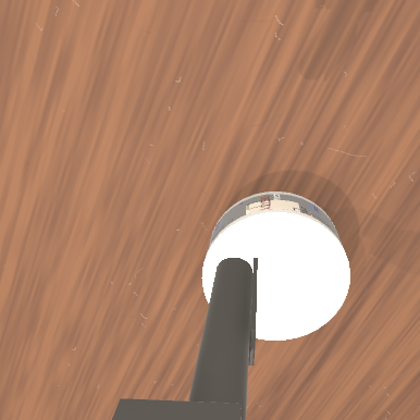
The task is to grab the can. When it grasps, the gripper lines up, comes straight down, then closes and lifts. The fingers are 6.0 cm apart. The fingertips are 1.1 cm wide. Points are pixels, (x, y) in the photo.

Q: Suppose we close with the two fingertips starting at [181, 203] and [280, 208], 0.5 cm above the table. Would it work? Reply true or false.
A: false
